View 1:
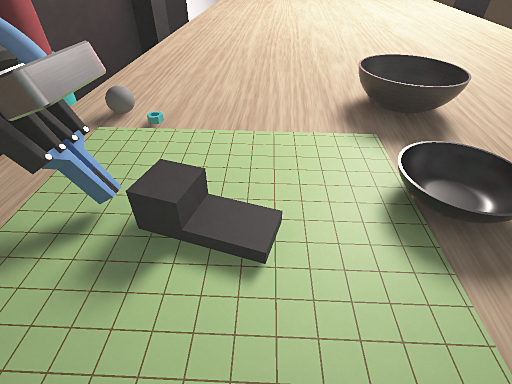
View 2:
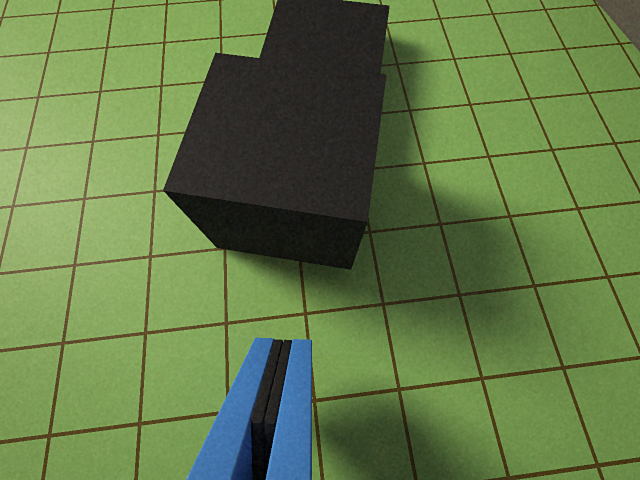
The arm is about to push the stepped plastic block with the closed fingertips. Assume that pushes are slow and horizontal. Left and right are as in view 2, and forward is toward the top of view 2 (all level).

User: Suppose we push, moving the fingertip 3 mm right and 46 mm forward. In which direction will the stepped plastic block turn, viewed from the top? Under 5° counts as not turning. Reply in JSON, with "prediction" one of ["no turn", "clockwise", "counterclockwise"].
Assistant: {"prediction": "no turn"}

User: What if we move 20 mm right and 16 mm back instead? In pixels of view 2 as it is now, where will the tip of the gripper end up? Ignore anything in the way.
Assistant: (359, 439)

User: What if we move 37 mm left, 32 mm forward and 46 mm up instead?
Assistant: (47, 180)
